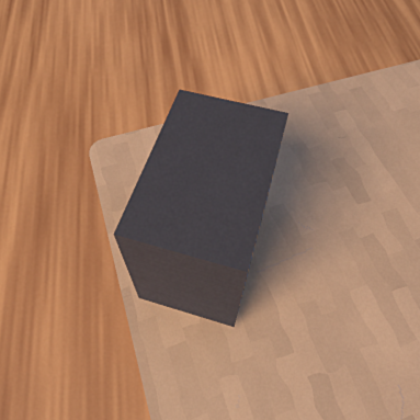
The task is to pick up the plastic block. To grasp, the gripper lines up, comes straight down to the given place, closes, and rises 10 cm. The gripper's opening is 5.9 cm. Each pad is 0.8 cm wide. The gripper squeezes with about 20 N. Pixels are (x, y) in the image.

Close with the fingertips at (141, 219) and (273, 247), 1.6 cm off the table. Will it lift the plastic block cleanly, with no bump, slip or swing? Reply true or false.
true
